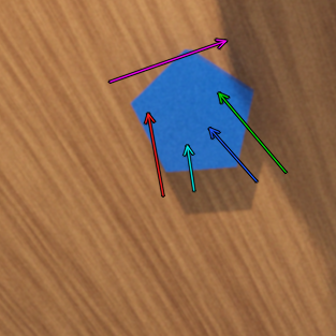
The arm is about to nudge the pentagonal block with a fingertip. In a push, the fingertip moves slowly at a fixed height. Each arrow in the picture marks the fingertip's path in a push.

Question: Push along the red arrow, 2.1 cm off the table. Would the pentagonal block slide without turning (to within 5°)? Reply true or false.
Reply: false
